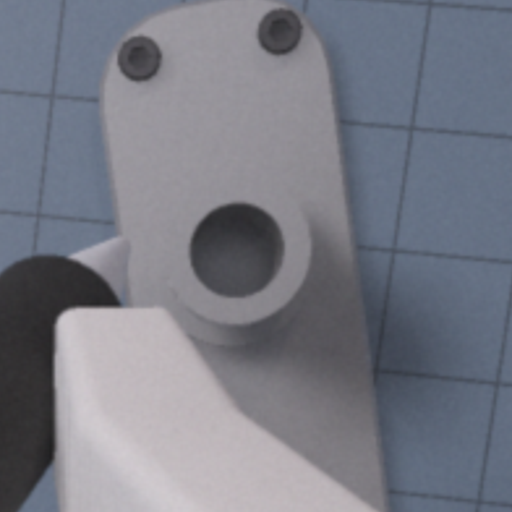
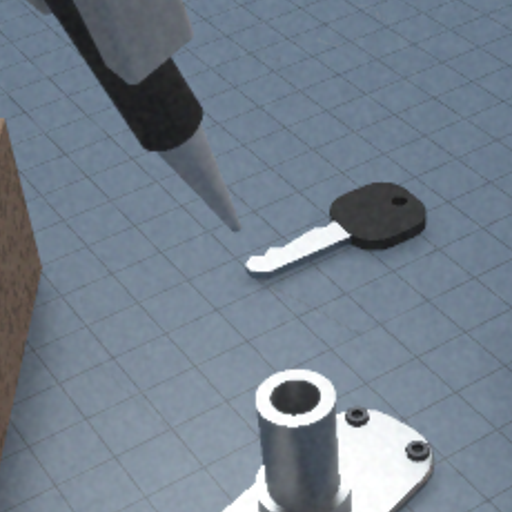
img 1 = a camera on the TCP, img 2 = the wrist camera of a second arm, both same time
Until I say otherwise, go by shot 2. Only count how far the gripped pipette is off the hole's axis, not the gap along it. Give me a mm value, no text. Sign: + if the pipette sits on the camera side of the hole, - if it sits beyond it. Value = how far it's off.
-7.7
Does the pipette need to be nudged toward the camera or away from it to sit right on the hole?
Toward it
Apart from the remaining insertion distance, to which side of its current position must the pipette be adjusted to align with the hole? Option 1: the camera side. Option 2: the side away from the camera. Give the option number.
1
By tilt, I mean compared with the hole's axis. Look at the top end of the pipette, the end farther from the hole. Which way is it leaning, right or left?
Left
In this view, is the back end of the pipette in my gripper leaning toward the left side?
Yes
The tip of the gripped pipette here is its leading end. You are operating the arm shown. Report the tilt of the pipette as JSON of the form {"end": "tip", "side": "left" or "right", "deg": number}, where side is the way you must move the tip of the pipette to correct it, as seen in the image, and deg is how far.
{"end": "tip", "side": "left", "deg": 21}
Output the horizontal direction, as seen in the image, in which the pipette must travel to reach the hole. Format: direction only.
right
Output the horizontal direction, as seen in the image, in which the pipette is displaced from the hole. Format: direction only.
left
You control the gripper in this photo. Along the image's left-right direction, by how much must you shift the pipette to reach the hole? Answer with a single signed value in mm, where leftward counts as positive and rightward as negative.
-7.2 mm
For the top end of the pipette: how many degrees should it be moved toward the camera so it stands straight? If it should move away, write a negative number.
-2°
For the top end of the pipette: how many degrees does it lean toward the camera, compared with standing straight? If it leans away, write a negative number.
+2°
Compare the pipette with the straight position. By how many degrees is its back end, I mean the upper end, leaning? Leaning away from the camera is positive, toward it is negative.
-2°
